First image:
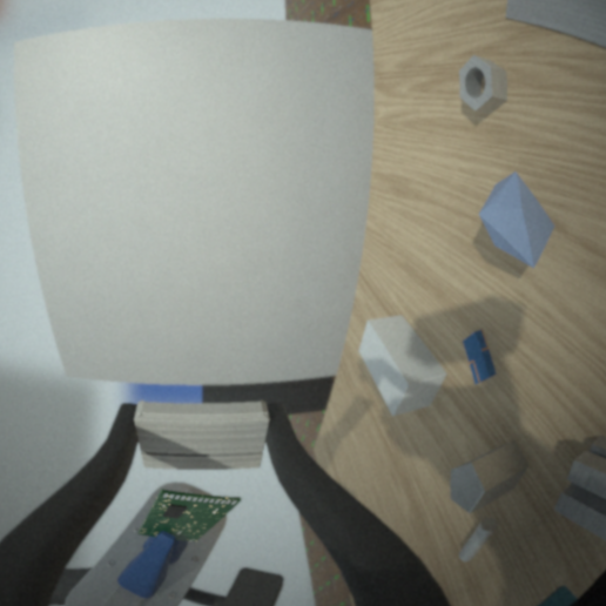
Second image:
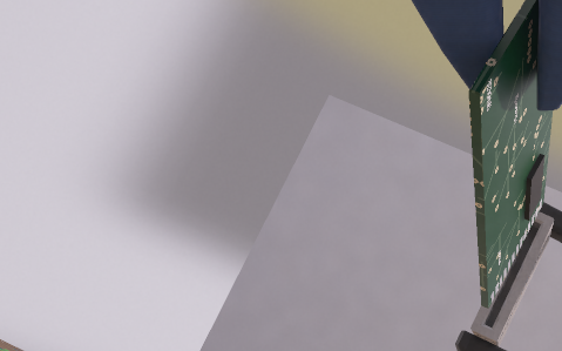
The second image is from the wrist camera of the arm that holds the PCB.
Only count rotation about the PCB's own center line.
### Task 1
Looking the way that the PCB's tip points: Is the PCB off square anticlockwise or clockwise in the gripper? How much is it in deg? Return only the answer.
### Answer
Clockwise, 24.5°

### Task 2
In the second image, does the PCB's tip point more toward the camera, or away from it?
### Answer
Away
